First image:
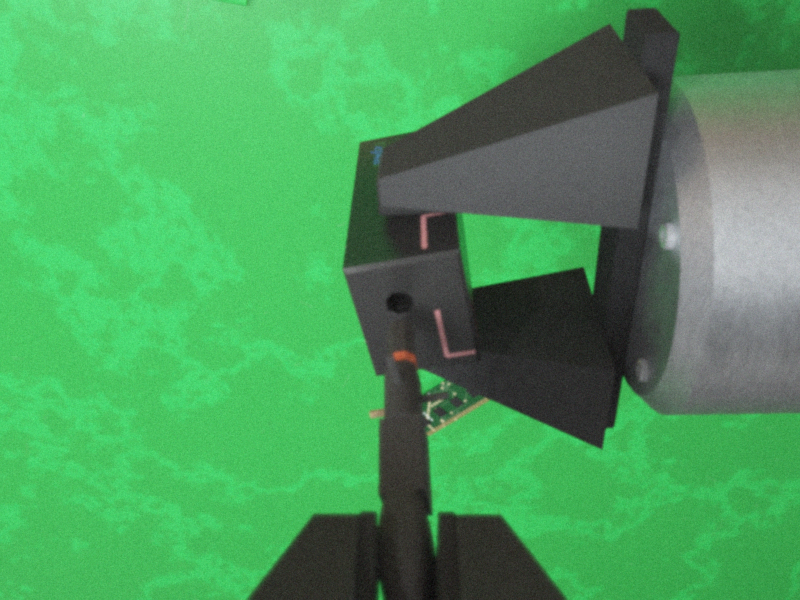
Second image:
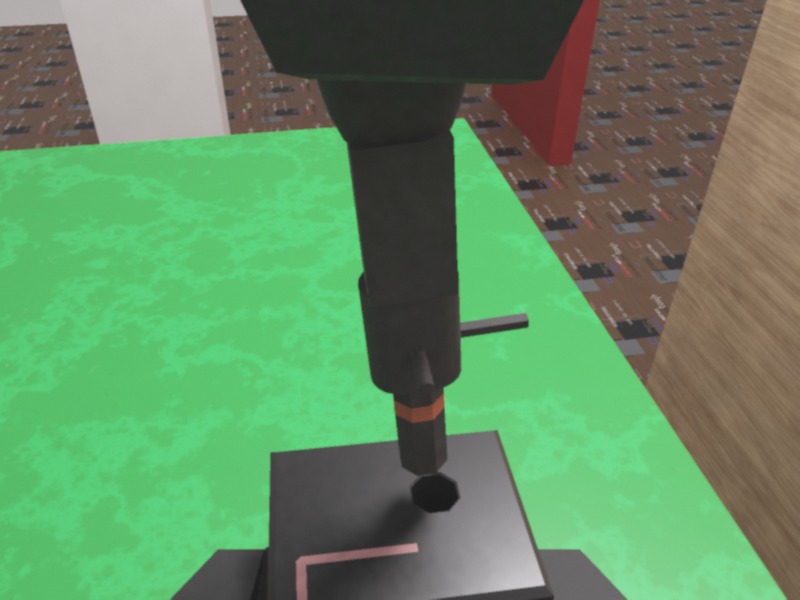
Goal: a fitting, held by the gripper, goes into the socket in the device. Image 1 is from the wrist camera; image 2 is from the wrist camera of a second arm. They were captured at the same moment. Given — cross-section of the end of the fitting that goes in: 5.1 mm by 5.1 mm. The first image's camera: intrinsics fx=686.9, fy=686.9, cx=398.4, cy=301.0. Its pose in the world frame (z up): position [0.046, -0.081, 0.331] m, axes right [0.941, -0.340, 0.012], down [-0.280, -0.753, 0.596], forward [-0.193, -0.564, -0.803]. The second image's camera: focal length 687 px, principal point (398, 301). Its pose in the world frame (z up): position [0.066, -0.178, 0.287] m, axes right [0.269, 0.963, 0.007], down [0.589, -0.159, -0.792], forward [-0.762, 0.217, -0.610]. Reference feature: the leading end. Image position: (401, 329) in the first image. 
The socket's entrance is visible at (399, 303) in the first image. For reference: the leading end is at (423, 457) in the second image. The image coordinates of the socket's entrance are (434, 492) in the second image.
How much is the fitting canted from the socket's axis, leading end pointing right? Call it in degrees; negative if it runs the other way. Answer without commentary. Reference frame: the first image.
-2
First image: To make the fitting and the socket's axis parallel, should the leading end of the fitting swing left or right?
right
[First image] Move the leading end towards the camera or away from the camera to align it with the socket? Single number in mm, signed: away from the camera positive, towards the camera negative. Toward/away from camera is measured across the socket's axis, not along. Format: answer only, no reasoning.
-1.5
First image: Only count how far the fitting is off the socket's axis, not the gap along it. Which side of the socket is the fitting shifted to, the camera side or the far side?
The far side, 1.5 mm.
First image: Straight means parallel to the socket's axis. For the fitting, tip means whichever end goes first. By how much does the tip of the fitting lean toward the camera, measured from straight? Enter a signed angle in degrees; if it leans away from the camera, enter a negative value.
4°
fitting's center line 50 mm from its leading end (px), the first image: (408, 574)
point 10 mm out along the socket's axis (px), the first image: (399, 335)
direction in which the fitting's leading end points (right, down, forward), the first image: [-0.02, -0.66, 0.75]
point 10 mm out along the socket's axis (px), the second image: (437, 432)
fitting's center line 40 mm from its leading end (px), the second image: (394, 112)
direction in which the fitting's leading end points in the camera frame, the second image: [0.08, 0.79, 0.61]
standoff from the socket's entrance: 6.4 mm
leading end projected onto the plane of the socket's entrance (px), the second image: (421, 494)
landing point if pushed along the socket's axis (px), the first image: (401, 309)
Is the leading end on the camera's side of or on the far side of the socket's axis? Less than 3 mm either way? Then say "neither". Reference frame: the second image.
neither
